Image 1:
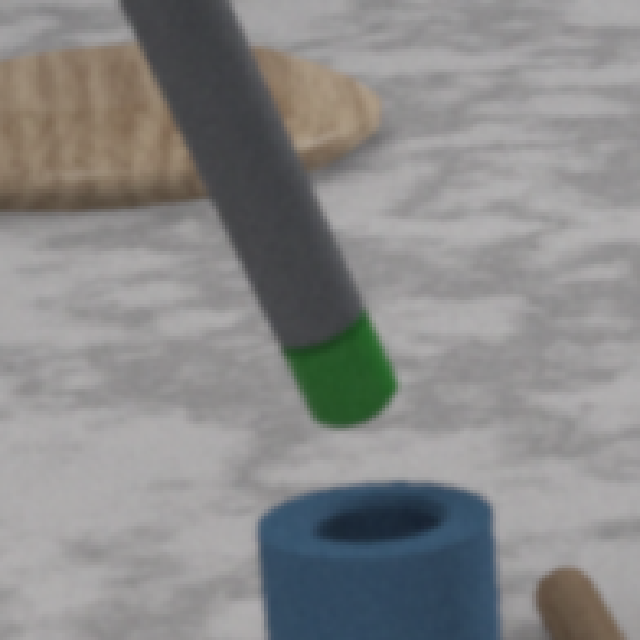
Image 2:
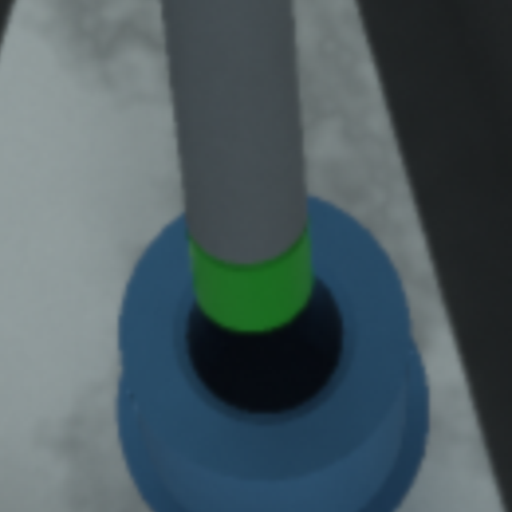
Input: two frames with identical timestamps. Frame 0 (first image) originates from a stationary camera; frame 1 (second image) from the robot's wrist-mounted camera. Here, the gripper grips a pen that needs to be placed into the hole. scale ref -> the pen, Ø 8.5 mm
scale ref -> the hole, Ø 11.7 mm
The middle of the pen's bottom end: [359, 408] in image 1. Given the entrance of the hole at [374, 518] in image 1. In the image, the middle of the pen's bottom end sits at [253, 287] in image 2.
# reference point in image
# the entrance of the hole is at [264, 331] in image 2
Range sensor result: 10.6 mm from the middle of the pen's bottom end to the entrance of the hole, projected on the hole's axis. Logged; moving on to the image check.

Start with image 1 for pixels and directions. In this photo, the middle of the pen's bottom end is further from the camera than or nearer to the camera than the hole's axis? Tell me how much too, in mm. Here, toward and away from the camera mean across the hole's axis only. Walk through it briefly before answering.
Image 1: lower end at [359, 408], hole at [374, 518]
Image 2: lower end at [253, 287], hole at [264, 331]
Let g be the gap along the axis, d the offset away from image 1's camera, and s the offset to the right in image 1
s ≈ -0.6 mm
In image 1 it looks 9.8 mm out along the axis: 0.95 g + 0.32 d = 9.8
In image 2 it looks -0.4 mm across the axis (right is positive): 0.86 d - 0.51 s = -0.4
Solving: g = 10.6 mm, d = -0.8 mm
Answer: Nearer, 0.8 mm

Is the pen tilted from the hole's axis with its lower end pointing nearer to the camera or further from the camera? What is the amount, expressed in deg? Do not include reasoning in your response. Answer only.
Further, 10°

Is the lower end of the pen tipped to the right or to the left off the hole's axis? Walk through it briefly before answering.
Lower end at [359, 408]
30 mm back along its center line: [225, 114]
If it were straight, that would be at [333, 73]
The difference has a component of 109.5 px to the left
At about 11.79 px/mm, that's 109.5 / 11.79 = 9.3 mm
Its back end leans asin(9.3 / 30) = 18° that way, so its lower end points to the right
Answer: Right
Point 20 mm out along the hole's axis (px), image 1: [358, 304]
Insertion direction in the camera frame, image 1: [0.06, 0.93, 0.36]
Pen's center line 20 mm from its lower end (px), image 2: [237, 119]
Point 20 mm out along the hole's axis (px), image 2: [257, 269]
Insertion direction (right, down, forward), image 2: [0.04, 0.41, 0.91]
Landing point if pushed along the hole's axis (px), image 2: [257, 319]
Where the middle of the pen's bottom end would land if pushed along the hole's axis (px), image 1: [368, 521]

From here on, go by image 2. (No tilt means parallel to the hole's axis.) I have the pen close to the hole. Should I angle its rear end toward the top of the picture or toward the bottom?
Bottom

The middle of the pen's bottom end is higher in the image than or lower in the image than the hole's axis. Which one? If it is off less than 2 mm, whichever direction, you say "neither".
neither

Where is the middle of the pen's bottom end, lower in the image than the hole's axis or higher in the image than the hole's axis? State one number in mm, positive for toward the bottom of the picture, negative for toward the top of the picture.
-0.9
